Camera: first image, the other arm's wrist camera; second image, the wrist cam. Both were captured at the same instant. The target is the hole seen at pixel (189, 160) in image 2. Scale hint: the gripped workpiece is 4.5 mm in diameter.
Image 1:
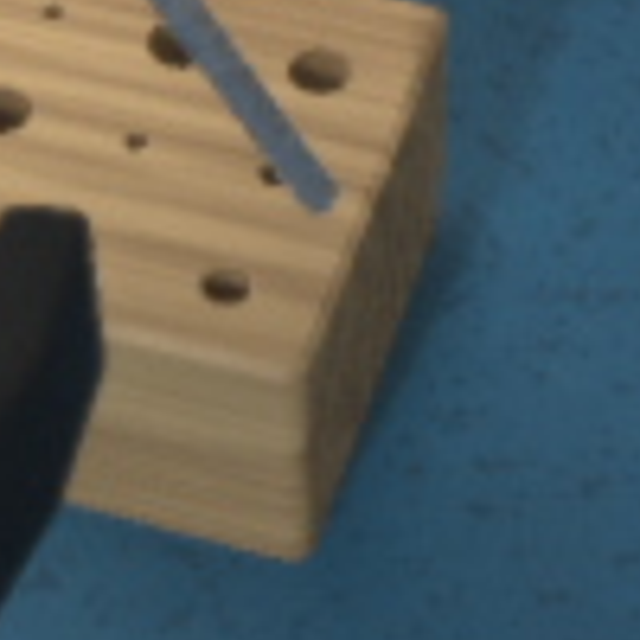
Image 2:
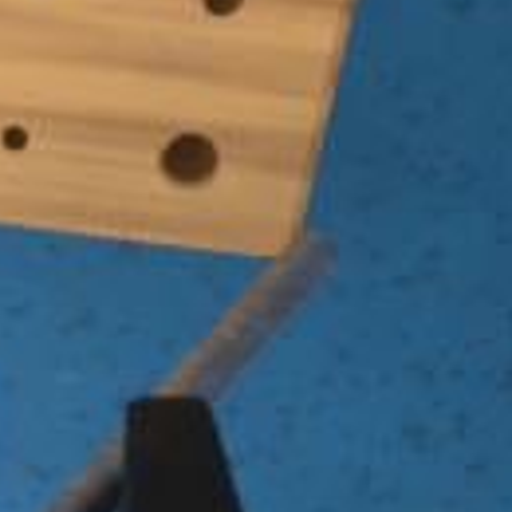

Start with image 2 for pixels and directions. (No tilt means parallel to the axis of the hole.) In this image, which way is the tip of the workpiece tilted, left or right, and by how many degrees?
Right, 27 degrees
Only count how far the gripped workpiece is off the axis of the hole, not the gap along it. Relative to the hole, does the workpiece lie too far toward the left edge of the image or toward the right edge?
It lies too far toward the right edge.
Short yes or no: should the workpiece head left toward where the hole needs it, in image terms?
Yes
